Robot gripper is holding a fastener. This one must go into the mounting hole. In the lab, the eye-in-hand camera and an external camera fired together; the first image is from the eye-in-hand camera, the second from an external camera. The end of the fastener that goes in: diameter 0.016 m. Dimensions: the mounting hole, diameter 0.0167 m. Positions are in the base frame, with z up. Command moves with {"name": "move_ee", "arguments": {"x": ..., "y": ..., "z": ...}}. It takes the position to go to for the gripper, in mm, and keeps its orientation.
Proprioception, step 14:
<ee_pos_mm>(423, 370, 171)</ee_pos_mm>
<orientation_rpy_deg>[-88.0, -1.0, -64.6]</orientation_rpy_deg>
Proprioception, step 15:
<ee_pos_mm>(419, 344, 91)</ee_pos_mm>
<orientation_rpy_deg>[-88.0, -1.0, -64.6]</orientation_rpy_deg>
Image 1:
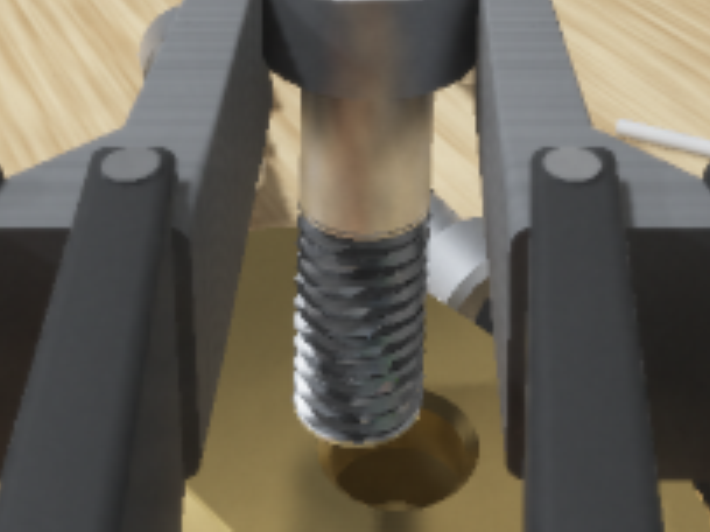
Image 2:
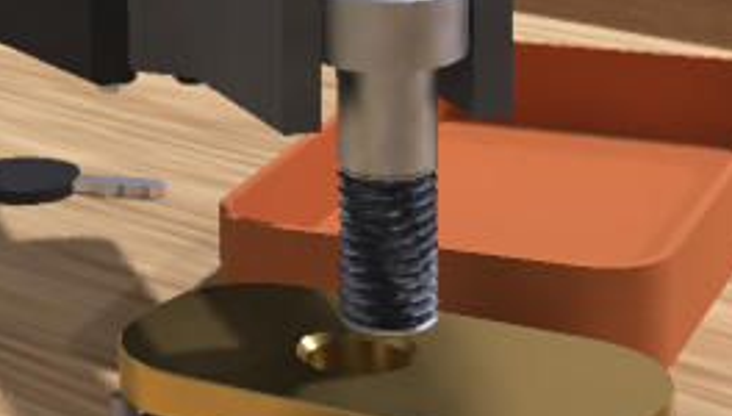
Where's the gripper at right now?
(419, 344, 91)
